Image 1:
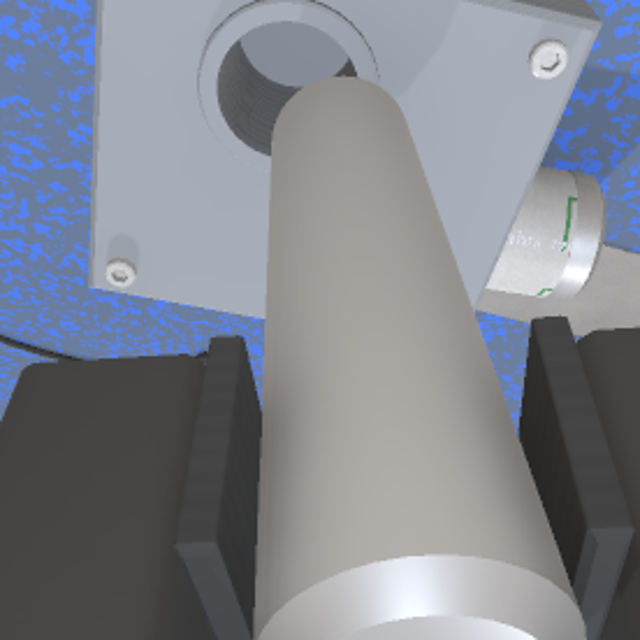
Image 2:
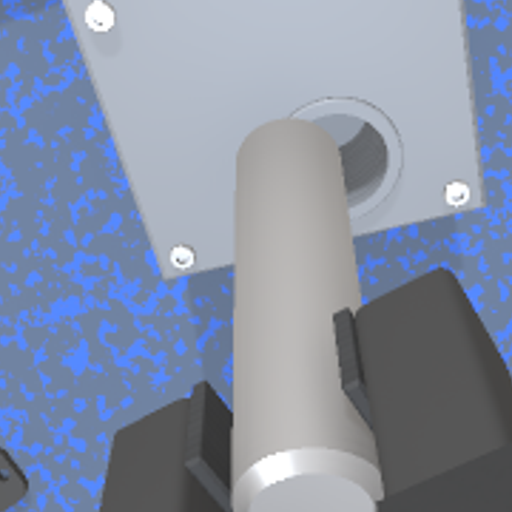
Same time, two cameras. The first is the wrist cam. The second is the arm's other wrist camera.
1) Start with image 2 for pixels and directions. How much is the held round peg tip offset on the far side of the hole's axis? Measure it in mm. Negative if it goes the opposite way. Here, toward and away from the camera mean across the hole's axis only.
-3.7
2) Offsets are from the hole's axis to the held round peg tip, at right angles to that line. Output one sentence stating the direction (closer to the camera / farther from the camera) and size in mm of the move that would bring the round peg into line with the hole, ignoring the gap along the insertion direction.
Move it 3.7 mm farther from the camera.
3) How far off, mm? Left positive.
8.3 mm
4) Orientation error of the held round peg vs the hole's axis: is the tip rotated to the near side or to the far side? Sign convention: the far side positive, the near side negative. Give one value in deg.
-5
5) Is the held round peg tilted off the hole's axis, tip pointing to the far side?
No
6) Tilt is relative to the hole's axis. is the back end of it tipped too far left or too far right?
left
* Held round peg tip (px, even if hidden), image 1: (339, 139)
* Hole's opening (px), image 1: (288, 94)
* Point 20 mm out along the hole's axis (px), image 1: (277, 164)
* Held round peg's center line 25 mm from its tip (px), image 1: (352, 225)
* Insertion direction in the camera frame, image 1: [0.03, -0.63, 0.77]
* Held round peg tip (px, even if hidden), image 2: (287, 159)
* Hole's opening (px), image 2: (335, 164)
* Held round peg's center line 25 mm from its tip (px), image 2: (293, 242)
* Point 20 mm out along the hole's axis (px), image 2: (348, 218)
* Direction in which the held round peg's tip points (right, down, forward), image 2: [-0.01, -0.67, 0.74]
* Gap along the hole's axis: 1.8 mm
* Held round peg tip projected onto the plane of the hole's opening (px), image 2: (287, 155)
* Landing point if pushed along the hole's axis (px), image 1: (339, 133)
